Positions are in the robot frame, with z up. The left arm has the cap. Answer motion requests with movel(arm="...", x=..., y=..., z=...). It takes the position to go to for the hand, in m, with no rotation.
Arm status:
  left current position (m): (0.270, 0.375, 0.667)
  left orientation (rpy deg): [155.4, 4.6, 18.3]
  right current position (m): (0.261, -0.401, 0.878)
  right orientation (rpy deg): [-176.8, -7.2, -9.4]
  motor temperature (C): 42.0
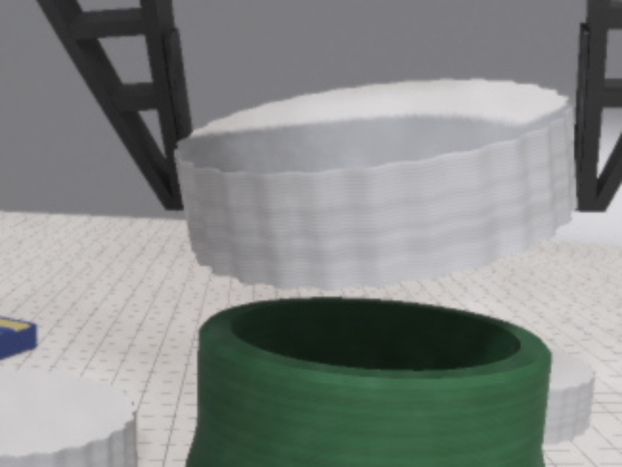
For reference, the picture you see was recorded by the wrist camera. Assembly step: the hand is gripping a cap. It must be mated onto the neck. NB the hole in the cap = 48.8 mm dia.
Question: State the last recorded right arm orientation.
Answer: [-176.8, -7.2, -9.4]

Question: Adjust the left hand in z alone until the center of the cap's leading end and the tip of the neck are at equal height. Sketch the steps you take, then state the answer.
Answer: Now at (0.270, 0.375, 0.667)
Move by (0.000, 0.000, -0.015)
x: 0.270 + 0.000 = 0.270
y: 0.375 + 0.000 = 0.375
z: 0.667 - 0.015 = 0.652
=> movel(arm="left", x=0.270, y=0.375, z=0.652)
